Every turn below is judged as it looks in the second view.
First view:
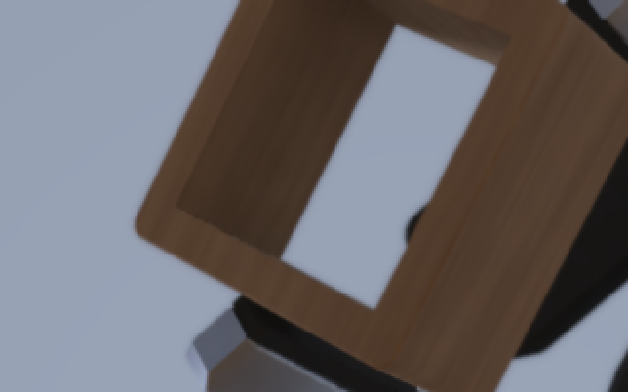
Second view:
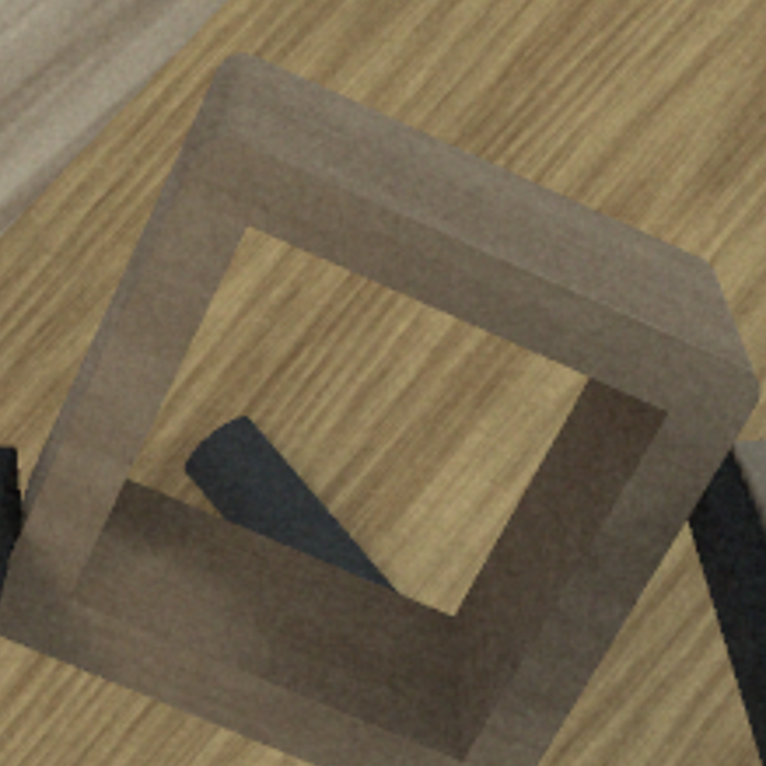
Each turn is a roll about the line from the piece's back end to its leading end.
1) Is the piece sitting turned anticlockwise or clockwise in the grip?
Clockwise
